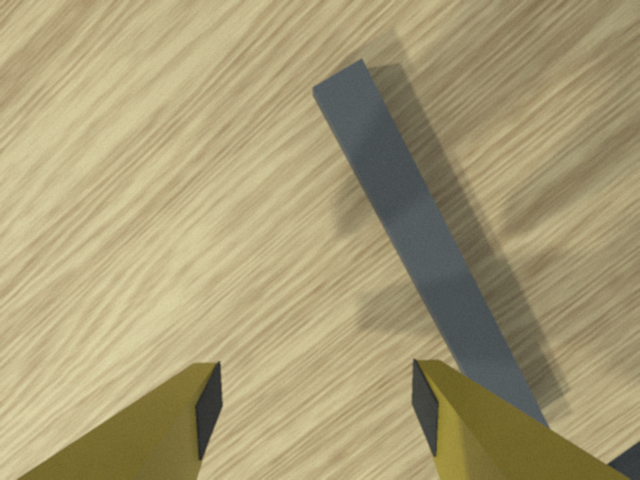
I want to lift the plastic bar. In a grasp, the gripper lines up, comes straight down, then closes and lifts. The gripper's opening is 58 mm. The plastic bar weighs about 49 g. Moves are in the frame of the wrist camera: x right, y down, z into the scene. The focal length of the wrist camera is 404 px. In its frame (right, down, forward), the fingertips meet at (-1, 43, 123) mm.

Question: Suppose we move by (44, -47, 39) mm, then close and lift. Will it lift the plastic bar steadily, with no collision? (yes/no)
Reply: yes

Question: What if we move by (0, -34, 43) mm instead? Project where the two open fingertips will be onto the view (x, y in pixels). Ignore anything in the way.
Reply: (247, 263) and (388, 262)

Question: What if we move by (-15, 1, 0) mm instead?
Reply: (173, 386) and (364, 383)

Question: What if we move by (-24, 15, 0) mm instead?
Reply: (143, 432) and (333, 429)

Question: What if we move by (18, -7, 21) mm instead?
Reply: (286, 343) and (448, 341)

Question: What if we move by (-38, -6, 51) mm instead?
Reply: (161, 326) and (297, 325)

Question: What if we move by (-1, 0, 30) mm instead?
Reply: (239, 355) and (392, 353)
